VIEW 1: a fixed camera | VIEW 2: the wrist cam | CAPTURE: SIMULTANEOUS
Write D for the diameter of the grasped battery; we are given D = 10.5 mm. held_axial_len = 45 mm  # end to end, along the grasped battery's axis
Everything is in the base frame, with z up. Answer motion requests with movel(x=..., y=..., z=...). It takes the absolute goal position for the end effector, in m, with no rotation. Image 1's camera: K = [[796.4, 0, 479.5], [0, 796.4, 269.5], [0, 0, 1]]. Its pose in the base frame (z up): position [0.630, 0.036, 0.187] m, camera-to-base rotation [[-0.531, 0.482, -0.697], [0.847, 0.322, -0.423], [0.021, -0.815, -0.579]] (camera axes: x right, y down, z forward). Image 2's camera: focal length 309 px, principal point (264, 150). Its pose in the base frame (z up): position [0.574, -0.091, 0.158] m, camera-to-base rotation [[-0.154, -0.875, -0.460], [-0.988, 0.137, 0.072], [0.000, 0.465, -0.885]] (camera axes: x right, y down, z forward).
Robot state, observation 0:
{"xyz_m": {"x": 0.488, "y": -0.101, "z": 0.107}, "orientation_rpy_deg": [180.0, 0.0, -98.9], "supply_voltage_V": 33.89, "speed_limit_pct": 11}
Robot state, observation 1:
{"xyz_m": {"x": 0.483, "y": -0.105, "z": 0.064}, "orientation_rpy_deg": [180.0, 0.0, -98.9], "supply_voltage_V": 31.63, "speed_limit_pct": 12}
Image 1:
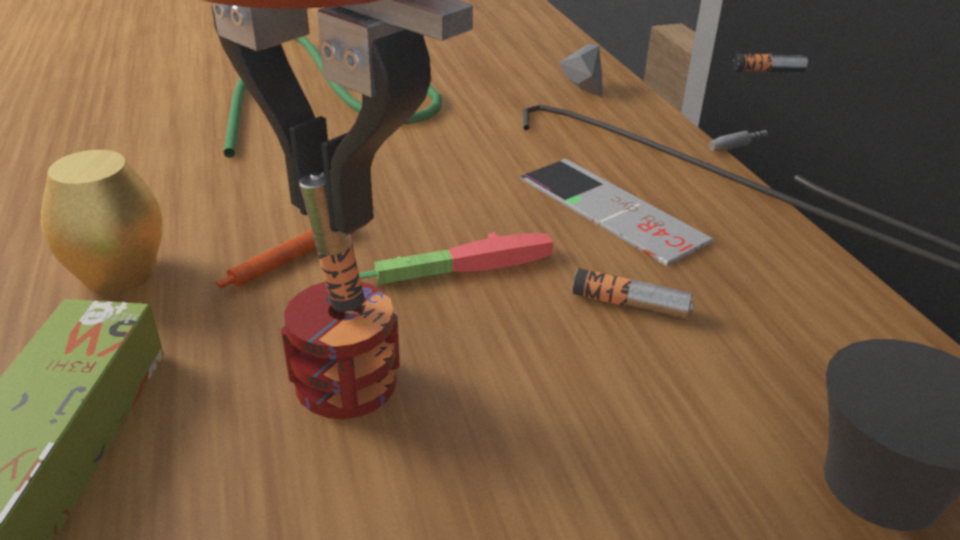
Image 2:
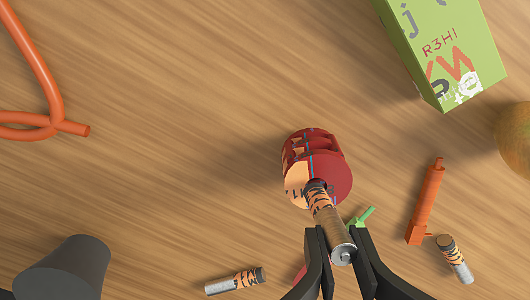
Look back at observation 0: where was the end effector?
{"x": 0.488, "y": -0.101, "z": 0.107}

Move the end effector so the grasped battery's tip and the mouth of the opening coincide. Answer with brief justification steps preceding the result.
Now at {"x": 0.483, "y": -0.105, "z": 0.064}
Move by {"x": 0.000, "y": -0.001, "z": -0.003}
x: 0.483 + 0.000 = 0.483
y: -0.105 - 0.001 = -0.106
z: 0.064 - 0.003 = 0.061
Answer: movel(x=0.483, y=-0.106, z=0.061)
